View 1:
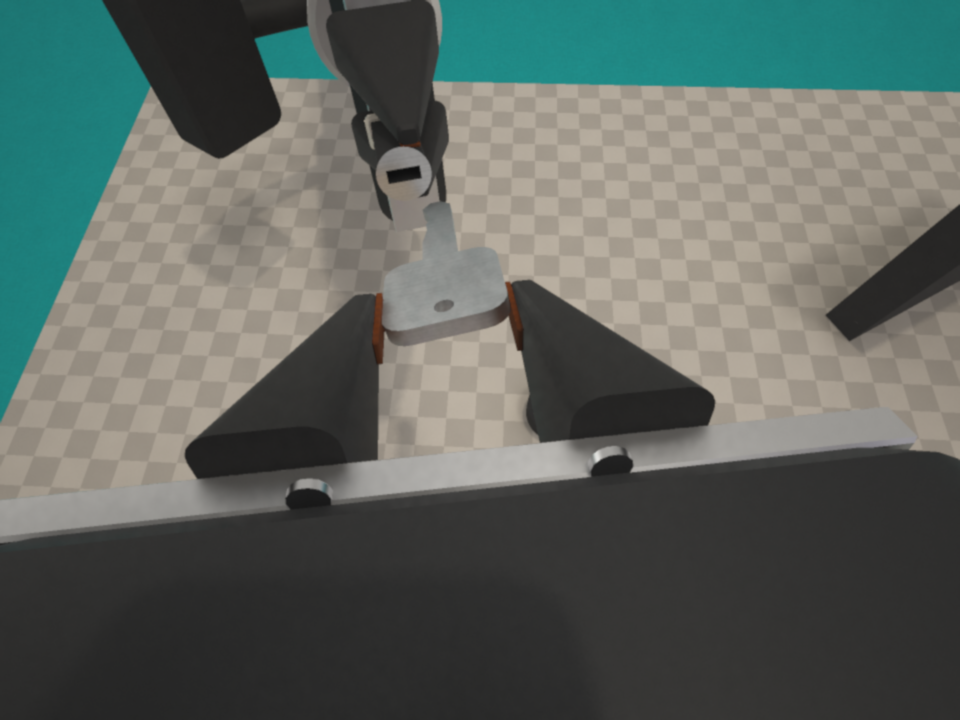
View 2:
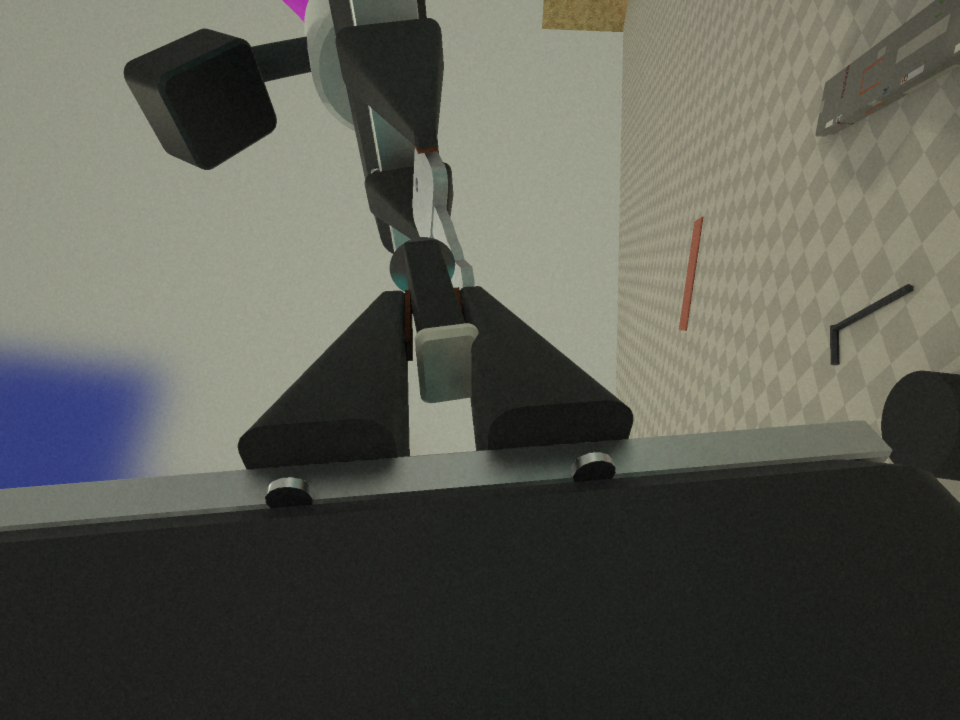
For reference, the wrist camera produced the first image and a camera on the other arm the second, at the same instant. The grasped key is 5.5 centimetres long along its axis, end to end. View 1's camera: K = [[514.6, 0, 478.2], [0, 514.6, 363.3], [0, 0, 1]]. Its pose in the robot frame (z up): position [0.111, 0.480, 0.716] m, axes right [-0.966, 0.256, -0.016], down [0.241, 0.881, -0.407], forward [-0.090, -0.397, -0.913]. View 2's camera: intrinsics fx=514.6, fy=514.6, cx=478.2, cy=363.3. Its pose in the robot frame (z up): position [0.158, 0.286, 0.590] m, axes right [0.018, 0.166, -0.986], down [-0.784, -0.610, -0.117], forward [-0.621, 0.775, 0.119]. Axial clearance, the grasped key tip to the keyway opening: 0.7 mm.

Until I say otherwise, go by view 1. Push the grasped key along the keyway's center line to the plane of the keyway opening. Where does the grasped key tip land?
(435, 205)
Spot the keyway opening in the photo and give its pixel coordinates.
(404, 174)
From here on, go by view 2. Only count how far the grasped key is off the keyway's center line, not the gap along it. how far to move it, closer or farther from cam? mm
closer, 8.8 mm
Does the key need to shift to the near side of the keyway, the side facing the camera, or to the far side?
near
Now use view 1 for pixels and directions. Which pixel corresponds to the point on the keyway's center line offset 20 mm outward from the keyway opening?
(413, 211)
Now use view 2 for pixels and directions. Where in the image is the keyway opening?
(422, 267)
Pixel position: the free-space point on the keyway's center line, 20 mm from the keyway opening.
(412, 226)
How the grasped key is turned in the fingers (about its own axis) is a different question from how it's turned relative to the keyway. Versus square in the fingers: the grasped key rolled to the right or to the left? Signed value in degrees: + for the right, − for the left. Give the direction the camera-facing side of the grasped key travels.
+9
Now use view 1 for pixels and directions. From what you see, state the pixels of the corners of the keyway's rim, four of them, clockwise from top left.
(385, 171), (419, 165), (421, 178), (388, 184)
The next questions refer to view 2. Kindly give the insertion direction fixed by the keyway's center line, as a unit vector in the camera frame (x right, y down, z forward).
[0.21, 0.63, -0.75]
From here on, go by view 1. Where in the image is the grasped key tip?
(436, 207)
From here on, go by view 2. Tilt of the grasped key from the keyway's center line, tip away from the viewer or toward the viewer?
Away
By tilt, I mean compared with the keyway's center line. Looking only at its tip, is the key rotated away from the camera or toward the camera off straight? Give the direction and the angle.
Away from the camera, 6°
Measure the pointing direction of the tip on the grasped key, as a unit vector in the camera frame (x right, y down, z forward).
[0.27, 0.69, -0.67]
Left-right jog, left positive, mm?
8.1 mm
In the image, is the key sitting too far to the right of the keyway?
Yes
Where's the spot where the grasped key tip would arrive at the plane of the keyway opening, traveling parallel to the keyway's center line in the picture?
(468, 289)
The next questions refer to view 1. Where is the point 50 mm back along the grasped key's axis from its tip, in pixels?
(446, 313)
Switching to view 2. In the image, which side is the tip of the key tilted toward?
Right
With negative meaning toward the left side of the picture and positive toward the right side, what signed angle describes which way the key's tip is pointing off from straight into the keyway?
+2°
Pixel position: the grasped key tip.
(468, 287)
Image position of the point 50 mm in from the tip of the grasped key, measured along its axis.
(423, 185)
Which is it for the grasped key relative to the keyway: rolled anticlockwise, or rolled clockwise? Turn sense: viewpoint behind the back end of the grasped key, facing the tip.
Anticlockwise
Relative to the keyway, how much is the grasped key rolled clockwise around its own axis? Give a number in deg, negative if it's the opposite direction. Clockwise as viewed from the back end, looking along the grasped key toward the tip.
-6
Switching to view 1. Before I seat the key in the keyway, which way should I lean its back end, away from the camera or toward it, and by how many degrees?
Away from the camera, by 4 degrees.
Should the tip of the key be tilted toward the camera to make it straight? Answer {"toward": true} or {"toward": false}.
{"toward": true}
